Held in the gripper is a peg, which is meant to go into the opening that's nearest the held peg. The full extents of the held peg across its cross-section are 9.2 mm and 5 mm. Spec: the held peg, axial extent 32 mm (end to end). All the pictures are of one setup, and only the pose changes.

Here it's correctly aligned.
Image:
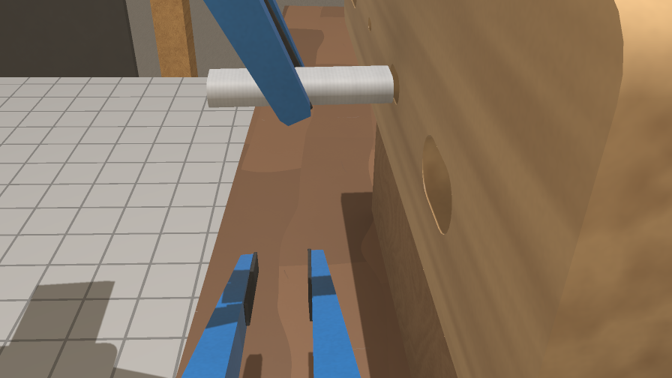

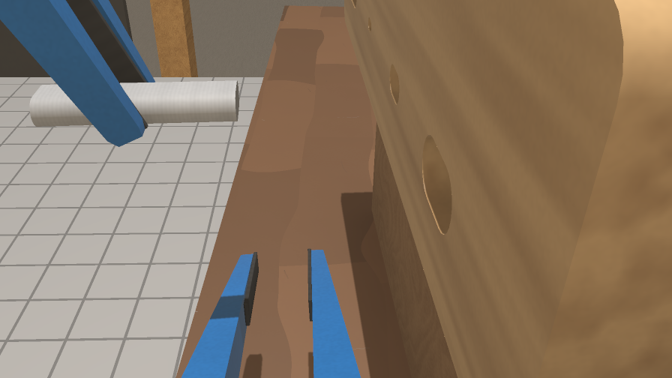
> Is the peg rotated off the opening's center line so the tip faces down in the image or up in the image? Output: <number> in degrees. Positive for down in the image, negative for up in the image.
0.0
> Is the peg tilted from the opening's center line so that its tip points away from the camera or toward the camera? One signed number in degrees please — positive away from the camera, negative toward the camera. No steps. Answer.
0.0
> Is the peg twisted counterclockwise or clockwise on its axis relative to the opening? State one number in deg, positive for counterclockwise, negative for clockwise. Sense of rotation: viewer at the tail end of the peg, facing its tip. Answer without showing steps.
0.0

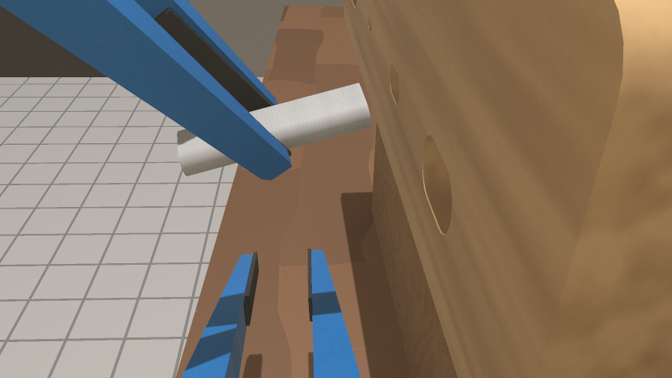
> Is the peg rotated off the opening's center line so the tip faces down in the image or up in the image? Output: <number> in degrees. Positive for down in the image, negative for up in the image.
-13.4
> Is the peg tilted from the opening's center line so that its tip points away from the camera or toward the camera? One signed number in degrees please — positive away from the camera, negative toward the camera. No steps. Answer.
-1.8
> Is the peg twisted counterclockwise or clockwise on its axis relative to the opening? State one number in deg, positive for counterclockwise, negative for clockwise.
-12.8

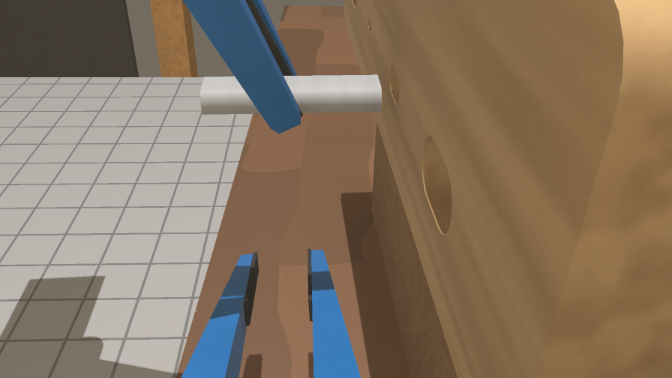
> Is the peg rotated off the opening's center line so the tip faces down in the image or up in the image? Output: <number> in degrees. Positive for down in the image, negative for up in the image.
0.5
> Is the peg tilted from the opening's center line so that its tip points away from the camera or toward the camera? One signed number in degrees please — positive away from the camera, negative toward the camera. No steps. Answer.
-1.1
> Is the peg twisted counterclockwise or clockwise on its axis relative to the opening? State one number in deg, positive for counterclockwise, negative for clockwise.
-0.4

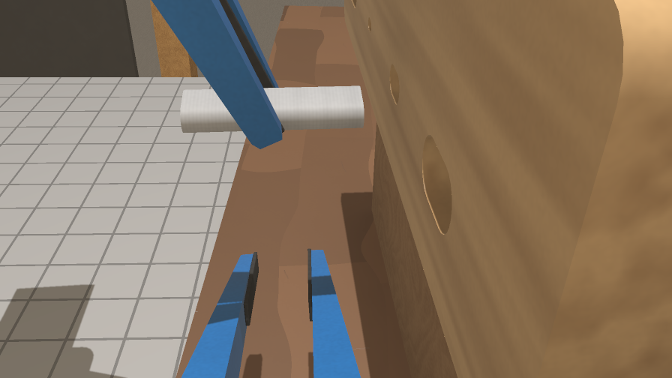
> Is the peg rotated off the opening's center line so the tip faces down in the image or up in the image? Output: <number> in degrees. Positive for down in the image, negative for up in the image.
0.0
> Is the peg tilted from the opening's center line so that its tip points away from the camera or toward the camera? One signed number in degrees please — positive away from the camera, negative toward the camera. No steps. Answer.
0.0
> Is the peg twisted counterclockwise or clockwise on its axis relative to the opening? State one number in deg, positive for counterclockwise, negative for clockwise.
-12.5
